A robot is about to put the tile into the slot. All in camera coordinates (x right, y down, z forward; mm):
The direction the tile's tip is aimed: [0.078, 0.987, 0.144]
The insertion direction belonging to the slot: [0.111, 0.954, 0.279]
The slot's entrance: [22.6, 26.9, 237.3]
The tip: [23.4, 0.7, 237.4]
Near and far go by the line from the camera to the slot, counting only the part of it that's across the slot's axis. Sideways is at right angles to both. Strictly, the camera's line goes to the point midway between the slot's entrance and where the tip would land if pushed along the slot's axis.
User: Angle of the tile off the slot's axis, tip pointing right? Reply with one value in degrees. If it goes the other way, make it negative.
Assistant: -1
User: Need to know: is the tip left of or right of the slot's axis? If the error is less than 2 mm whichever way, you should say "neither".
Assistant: right
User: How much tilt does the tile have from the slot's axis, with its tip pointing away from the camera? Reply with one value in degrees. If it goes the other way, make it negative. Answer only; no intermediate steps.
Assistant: -8
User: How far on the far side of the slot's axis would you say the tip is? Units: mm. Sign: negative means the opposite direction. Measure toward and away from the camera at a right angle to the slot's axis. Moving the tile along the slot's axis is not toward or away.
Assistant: 7.6
